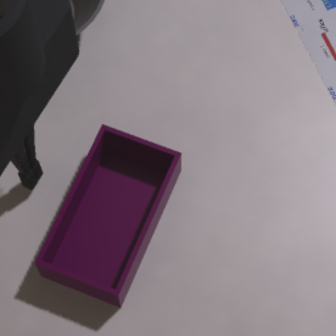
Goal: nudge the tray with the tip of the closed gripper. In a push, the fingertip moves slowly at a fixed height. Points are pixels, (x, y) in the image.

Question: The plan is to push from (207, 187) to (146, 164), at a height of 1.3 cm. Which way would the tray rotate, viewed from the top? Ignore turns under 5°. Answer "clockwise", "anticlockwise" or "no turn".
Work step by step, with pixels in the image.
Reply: In the image, it goes mostly left.
The center of mass is at (111, 216).
The push's line passes above the center of mass.
Pushing left, above the center of mass, turns it counterclockwise.
Answer: anticlockwise
